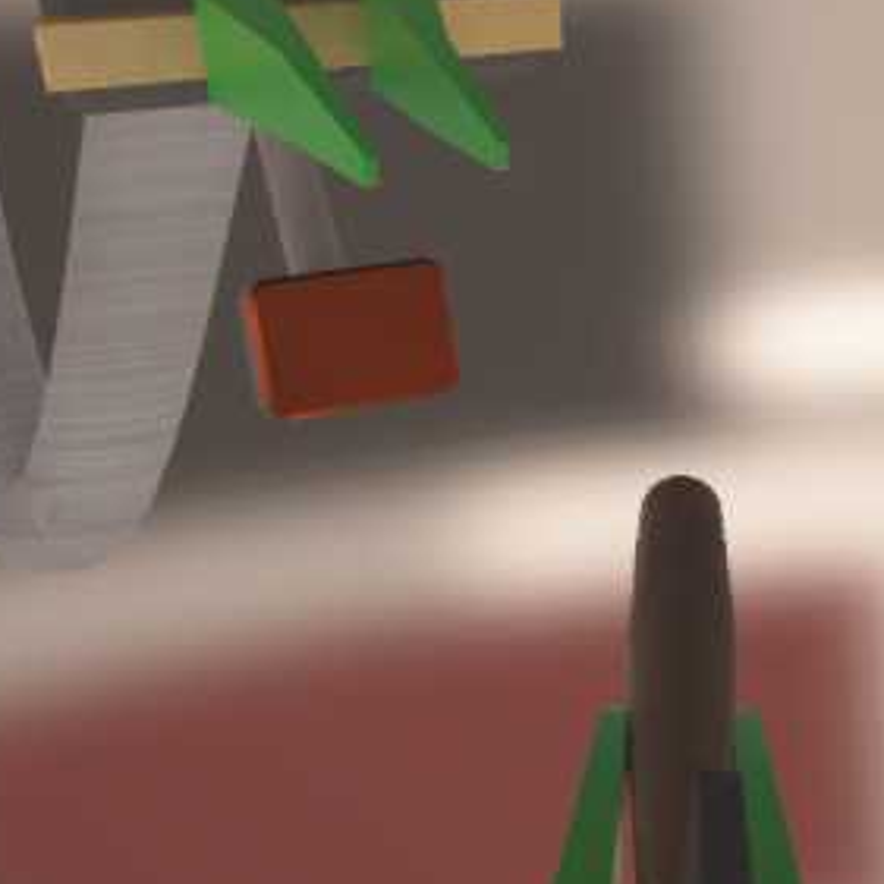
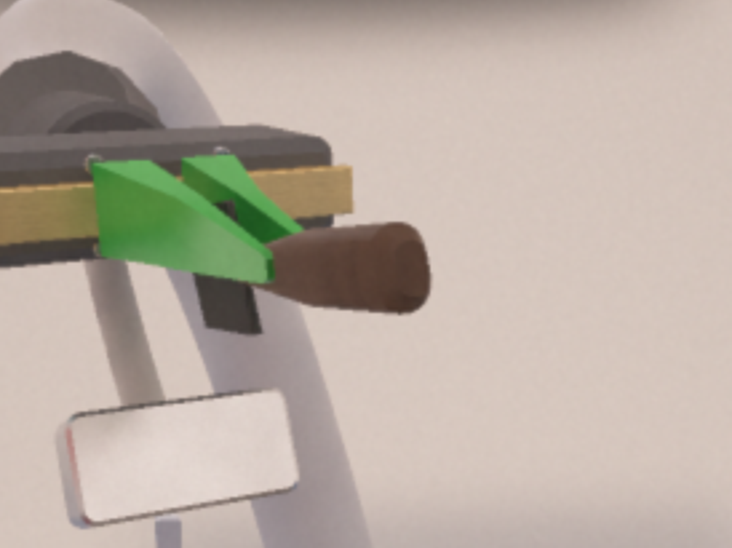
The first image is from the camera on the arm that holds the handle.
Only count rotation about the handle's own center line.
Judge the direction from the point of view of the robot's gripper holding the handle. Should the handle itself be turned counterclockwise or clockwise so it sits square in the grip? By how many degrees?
Counterclockwise, 6 degrees
